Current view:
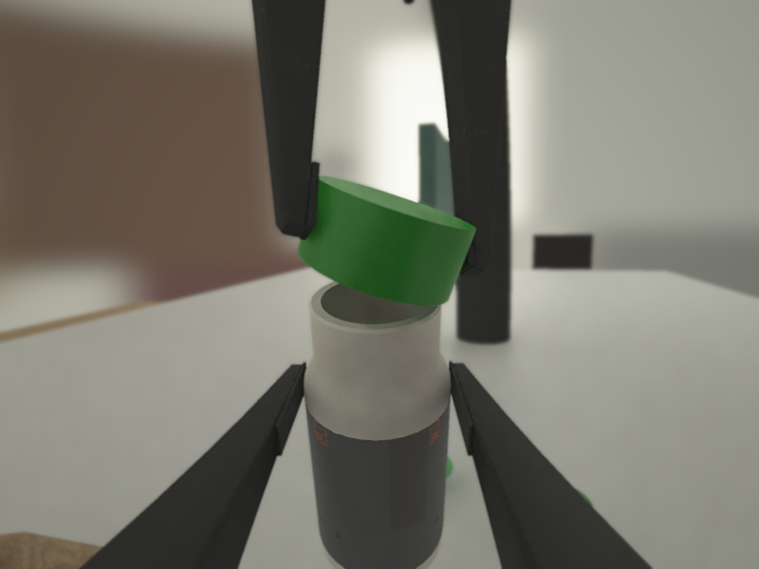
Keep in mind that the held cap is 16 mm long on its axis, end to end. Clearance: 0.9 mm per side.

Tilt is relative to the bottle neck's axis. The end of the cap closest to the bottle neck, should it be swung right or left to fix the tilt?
It should be swung right.
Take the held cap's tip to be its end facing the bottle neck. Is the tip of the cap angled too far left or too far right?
Too far left
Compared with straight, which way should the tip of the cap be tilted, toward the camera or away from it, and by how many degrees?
Away from the camera, 7°
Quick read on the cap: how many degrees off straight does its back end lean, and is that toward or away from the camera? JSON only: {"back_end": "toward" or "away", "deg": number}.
{"back_end": "away", "deg": 7}
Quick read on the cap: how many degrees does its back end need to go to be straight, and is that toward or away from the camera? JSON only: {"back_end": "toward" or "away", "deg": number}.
{"back_end": "toward", "deg": 7}
